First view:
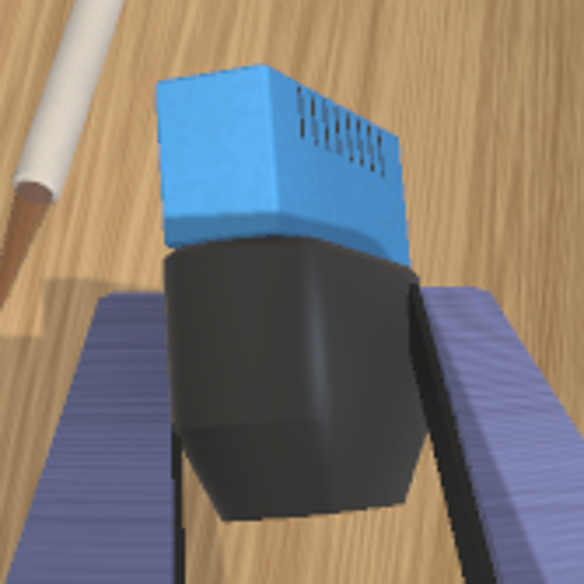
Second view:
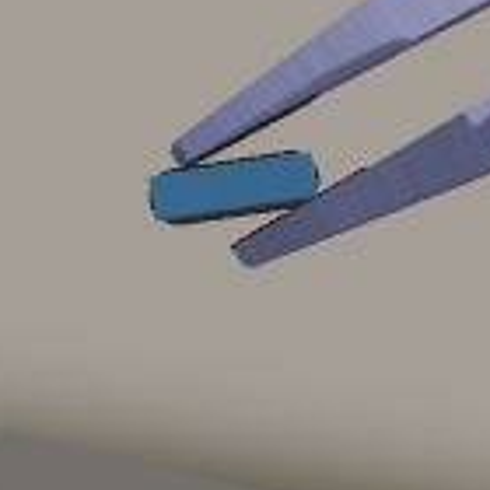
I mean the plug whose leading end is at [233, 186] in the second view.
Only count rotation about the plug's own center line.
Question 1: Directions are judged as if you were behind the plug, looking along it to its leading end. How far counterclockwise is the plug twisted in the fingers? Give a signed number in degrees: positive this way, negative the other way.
+24

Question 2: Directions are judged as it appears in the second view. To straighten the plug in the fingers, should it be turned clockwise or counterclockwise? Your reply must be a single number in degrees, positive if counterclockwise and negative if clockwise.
+24
